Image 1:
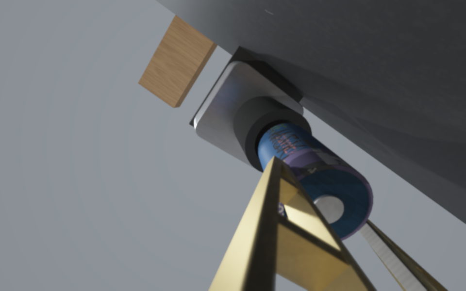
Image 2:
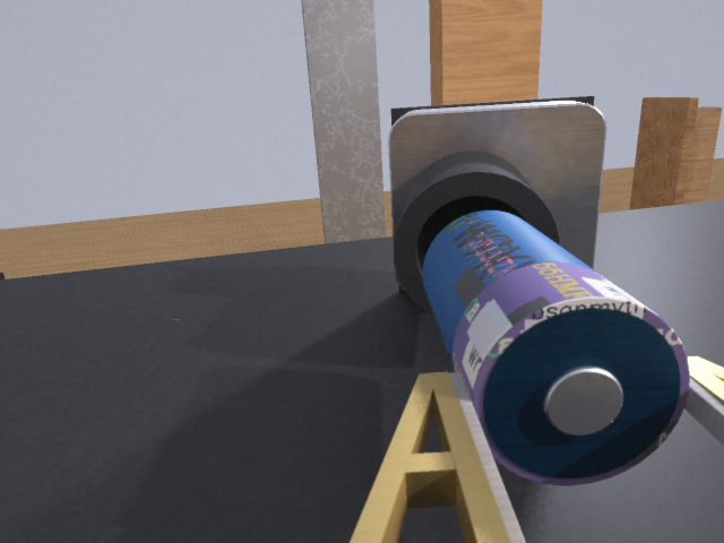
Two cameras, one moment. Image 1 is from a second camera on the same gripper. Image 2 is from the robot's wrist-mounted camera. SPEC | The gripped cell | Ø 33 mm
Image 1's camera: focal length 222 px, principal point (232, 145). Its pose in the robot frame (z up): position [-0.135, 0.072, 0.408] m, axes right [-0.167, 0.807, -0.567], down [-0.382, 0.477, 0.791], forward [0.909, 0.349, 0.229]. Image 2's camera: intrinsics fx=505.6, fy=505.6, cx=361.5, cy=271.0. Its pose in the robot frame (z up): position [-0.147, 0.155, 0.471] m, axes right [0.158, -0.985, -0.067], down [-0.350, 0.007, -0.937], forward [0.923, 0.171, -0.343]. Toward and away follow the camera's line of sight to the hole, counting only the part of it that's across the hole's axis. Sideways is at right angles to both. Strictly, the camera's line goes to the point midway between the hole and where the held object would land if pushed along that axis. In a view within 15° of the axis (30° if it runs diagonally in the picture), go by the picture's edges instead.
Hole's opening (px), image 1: (279, 143)
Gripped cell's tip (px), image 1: (285, 149)
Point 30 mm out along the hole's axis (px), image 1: (298, 164)
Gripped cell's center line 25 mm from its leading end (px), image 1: (296, 166)
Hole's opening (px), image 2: (474, 253)
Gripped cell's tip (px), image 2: (484, 271)
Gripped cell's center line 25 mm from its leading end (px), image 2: (511, 307)
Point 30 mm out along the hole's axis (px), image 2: (480, 293)
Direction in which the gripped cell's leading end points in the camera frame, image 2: [-0.01, -0.32, 0.95]
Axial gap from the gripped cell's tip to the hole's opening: 13.3 mm
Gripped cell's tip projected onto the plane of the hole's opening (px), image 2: (481, 255)
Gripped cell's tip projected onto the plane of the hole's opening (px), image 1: (277, 141)
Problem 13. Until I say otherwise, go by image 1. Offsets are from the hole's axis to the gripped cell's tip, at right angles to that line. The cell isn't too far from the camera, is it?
No, it isn't.
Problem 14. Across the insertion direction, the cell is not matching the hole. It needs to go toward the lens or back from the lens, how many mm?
Back from the lens, 2.1 mm.
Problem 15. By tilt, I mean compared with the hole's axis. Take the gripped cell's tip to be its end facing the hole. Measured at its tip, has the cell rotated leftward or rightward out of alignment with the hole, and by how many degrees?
Rightward, 4°
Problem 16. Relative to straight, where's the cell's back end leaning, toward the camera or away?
It's leaning toward the camera.
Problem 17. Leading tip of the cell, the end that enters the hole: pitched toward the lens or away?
Away
